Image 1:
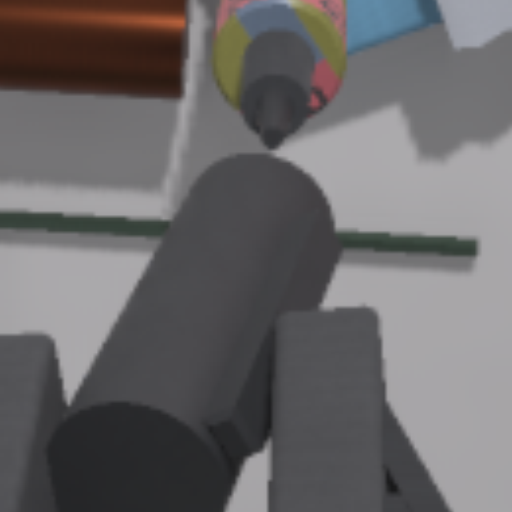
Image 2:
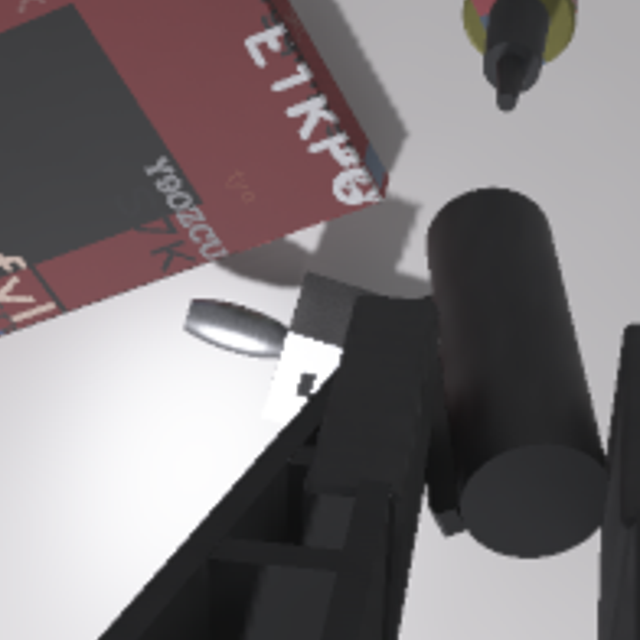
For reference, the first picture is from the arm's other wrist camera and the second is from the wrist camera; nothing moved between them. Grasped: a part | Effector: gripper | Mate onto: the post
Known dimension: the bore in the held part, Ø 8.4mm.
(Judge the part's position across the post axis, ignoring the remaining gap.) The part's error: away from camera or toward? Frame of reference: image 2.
Away from the camera.
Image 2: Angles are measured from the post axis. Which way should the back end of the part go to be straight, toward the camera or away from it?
Away from the camera, by 2°.
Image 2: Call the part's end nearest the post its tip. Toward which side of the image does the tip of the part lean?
Left
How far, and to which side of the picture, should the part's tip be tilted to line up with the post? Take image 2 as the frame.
10° to the right
